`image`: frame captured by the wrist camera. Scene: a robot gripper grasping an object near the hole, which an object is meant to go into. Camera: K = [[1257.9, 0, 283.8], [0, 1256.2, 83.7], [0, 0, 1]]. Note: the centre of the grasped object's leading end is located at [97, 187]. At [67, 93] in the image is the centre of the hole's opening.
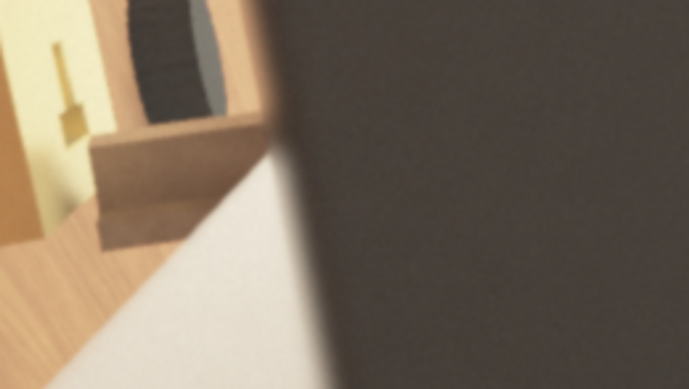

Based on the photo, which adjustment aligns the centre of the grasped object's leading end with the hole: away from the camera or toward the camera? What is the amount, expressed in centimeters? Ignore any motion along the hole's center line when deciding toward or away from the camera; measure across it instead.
away, 0.3 cm

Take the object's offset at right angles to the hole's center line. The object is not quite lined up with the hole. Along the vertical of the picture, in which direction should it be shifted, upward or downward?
Upward

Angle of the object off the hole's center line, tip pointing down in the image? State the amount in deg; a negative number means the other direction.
-2.9

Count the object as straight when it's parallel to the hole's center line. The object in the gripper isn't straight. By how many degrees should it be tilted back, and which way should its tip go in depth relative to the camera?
5.7°, tip away from the camera

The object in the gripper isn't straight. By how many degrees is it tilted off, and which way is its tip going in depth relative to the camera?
5.7°, tip toward the camera

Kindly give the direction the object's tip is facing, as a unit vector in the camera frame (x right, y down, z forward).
[-0.99, 0.14, -0.01]

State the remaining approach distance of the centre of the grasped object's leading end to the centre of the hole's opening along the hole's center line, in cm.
0.2 cm

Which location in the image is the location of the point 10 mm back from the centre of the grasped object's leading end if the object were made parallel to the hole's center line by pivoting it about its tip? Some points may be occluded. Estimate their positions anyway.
[187, 170]

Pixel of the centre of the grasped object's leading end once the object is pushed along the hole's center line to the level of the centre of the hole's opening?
[78, 190]
